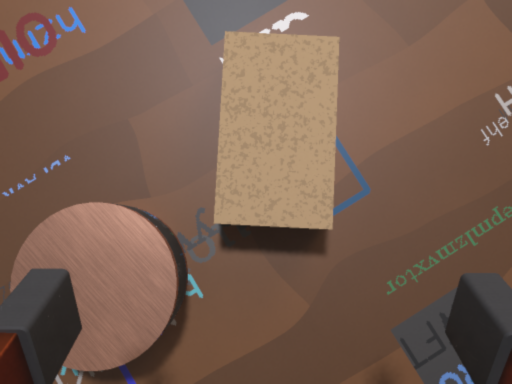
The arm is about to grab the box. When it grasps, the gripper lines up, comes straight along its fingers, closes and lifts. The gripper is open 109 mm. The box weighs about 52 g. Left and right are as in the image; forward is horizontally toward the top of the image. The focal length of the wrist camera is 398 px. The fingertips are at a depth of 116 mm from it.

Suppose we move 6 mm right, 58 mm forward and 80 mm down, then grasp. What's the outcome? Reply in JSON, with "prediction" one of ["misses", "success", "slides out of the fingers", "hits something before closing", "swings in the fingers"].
{"prediction": "misses"}

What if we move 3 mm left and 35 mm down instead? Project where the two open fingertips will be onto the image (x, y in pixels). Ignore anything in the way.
(111, 282) and (398, 285)

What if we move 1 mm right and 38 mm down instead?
(122, 281) and (404, 283)

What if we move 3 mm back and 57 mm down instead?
(135, 281) and (387, 284)

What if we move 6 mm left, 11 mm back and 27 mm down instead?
(92, 317) and (398, 320)
